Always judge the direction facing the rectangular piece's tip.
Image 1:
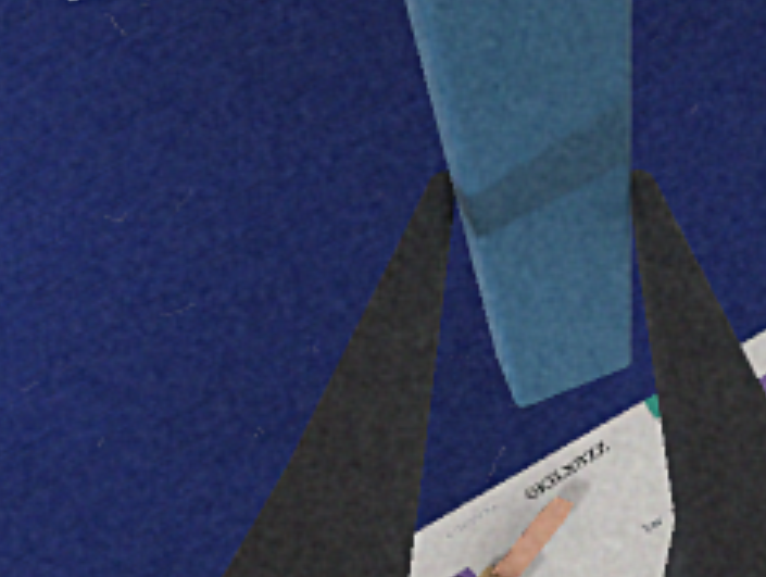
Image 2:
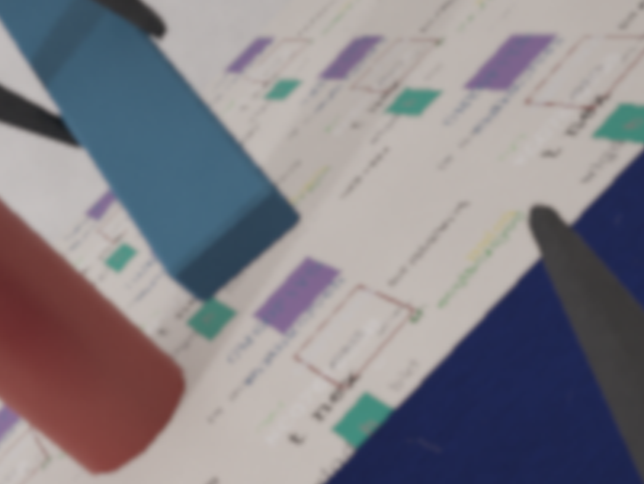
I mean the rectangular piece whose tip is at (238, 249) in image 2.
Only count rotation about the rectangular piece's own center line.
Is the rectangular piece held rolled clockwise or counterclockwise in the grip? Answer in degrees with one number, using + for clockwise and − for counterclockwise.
20
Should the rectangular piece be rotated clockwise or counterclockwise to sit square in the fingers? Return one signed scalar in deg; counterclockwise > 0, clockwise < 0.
20
